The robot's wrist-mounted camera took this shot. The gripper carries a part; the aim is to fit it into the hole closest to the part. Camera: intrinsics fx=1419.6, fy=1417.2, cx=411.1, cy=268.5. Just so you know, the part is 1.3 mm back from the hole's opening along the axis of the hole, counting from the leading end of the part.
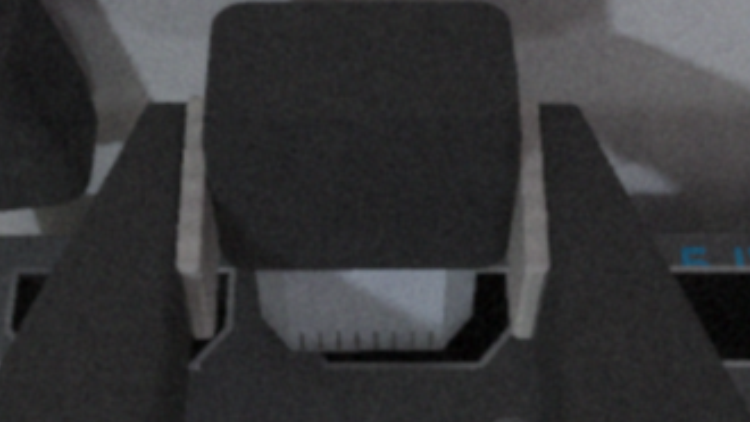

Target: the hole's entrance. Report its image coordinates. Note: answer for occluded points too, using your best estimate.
[403, 316]
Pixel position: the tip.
[366, 308]
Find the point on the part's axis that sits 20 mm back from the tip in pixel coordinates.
[364, 197]
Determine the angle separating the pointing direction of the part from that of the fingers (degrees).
93
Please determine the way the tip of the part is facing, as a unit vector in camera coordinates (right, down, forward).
[-0.01, 0.55, 0.84]
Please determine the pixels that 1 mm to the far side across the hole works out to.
8.2
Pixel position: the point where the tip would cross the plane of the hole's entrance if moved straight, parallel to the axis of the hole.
[366, 314]
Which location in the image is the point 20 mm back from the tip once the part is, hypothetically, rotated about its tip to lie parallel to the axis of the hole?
[366, 203]
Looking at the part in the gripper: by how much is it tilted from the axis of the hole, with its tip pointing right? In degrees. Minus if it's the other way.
0
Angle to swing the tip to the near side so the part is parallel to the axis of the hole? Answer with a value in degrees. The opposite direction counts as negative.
-2
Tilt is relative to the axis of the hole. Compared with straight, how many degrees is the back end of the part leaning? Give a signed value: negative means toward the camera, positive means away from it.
+2°
